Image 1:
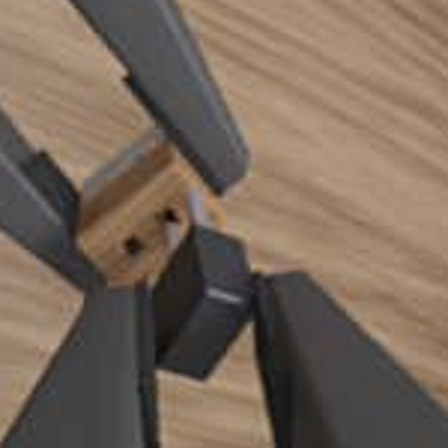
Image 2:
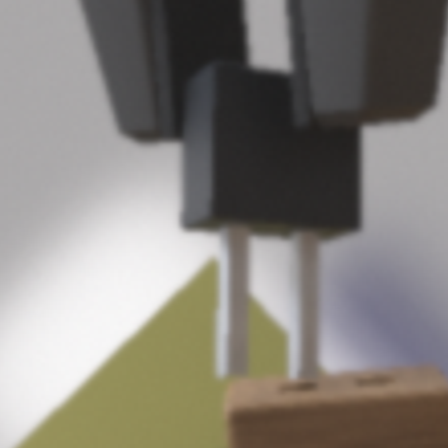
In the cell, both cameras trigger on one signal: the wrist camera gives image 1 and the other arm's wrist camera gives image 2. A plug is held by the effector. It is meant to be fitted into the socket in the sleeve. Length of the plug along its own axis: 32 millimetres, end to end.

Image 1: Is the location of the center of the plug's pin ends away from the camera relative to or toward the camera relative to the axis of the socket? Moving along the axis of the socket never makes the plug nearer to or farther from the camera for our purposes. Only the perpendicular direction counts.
Toward
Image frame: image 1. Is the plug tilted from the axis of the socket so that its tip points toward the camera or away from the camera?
Toward
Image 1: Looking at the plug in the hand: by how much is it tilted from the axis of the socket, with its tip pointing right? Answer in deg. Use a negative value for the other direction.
-3
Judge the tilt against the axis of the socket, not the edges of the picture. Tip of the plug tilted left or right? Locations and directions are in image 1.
Left
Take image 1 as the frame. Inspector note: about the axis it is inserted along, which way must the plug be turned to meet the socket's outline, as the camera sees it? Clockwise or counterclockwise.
clockwise
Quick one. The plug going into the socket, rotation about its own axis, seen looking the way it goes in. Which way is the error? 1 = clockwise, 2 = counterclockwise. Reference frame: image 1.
2
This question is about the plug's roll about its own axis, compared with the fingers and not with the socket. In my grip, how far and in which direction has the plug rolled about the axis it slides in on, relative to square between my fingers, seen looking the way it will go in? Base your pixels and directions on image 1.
31° clockwise
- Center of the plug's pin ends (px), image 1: (180, 211)
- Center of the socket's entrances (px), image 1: (150, 233)
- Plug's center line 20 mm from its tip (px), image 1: (195, 287)
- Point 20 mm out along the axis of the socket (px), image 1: (152, 285)
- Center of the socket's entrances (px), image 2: (336, 384)
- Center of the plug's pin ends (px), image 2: (268, 377)
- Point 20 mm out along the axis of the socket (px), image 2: (322, 191)
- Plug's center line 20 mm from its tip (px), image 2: (271, 187)
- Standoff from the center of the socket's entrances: 0.0013 m
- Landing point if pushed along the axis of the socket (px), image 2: (269, 389)
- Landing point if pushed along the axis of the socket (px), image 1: (180, 209)
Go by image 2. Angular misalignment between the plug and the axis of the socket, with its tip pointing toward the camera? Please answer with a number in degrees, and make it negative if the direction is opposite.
14
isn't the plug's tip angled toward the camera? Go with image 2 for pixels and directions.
yes
